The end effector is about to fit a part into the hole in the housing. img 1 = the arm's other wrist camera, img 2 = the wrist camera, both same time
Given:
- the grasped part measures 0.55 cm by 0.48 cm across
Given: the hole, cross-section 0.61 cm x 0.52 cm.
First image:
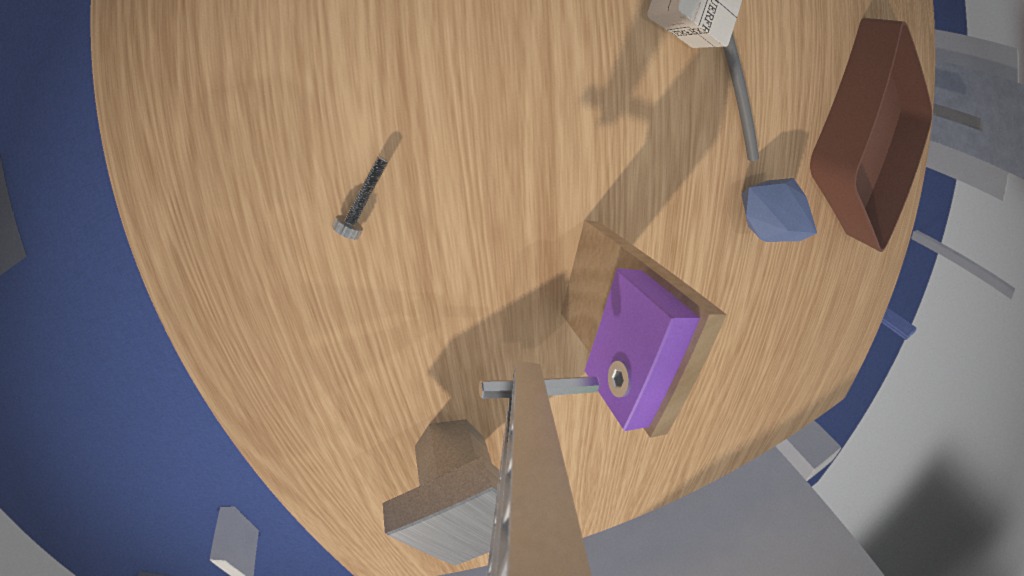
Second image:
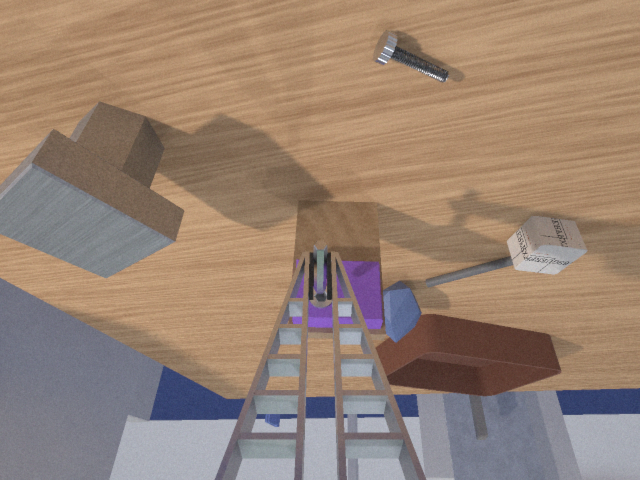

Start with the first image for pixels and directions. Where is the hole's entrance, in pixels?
(617, 379)
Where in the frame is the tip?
(595, 384)
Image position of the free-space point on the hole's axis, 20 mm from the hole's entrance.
(562, 383)
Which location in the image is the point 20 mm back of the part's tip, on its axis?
(536, 387)
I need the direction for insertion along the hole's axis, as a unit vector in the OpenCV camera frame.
[0.95, 0.03, 0.32]
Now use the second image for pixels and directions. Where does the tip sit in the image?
(319, 289)
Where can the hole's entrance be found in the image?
(321, 296)
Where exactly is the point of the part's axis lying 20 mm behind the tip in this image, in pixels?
(320, 267)
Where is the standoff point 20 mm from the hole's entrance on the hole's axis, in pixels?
(321, 275)
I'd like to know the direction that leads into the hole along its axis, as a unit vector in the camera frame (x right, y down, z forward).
[0.00, 0.57, 0.82]
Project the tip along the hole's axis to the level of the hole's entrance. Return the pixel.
(319, 297)
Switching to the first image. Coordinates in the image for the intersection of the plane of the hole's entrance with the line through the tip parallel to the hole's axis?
(618, 382)
